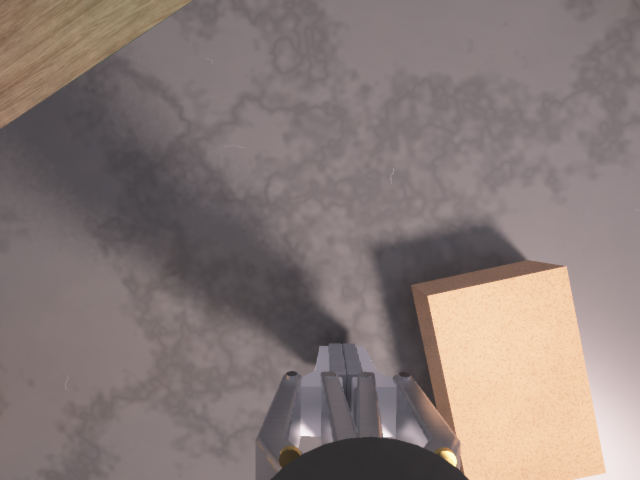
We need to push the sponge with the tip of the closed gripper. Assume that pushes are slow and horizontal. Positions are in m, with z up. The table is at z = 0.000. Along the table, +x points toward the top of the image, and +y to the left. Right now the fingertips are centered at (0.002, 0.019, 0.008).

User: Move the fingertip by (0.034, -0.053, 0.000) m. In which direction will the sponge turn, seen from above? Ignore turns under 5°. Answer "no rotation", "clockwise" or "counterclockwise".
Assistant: clockwise

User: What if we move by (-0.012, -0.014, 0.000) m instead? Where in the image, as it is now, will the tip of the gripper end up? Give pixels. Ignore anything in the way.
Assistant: (368, 387)
